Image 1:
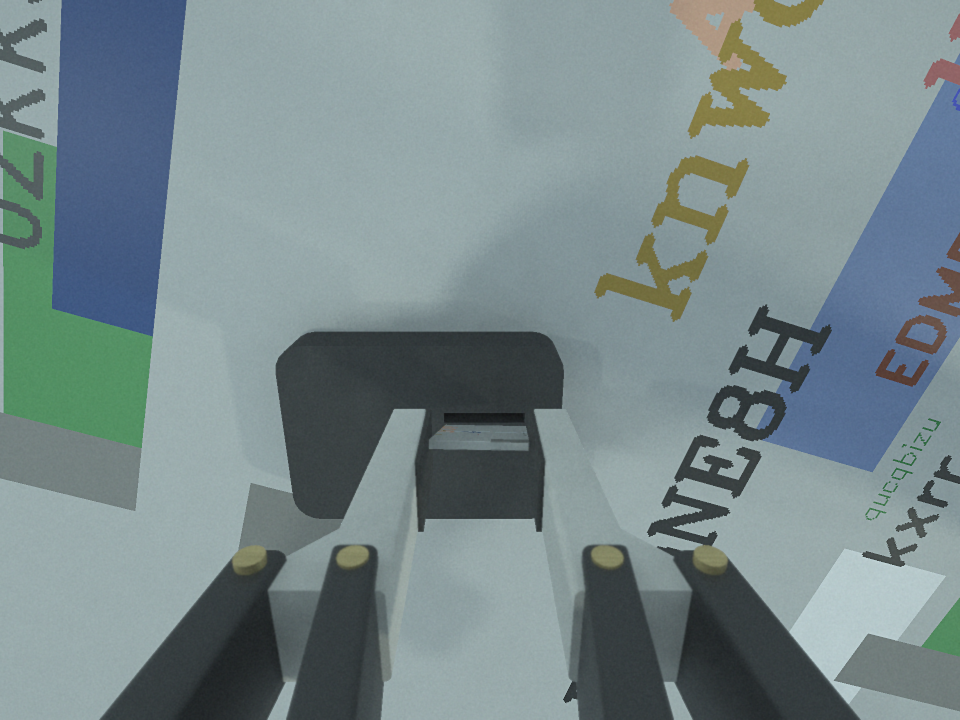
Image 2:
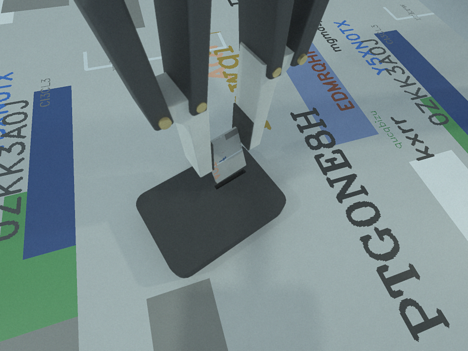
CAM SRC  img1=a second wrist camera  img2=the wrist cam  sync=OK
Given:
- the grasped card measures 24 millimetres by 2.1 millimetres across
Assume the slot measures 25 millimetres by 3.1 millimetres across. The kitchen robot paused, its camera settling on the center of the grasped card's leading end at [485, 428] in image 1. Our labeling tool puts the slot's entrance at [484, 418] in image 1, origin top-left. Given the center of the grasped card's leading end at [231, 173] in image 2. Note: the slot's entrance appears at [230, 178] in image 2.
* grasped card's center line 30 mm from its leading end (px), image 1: [479, 444]
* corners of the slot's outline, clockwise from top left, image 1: [443, 413], [524, 413], [524, 422], [444, 422]
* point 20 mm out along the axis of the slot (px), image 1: [484, 450]
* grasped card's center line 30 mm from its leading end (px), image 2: [220, 139]
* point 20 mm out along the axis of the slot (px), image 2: [231, 164]
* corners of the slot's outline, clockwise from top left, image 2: [214, 186], [243, 168], [246, 171], [216, 189]
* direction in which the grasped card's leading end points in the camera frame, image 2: [0.21, 0.67, 0.71]
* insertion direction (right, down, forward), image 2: [-0.04, 0.48, 0.88]
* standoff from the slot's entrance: 7.3 mm
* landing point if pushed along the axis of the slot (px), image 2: [230, 178]
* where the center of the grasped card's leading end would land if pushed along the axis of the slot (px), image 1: [485, 418]
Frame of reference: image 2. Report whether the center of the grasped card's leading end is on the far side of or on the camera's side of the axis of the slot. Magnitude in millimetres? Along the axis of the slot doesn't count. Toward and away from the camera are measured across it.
far side, 0.2 mm
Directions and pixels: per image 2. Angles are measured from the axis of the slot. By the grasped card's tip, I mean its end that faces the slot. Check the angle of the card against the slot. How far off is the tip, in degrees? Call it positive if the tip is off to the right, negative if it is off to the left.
+15°
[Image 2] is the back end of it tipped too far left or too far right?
left
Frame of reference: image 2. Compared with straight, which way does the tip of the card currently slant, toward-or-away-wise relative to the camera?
Toward the camera
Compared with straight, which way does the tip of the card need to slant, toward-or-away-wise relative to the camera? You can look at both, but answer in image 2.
Away from the camera
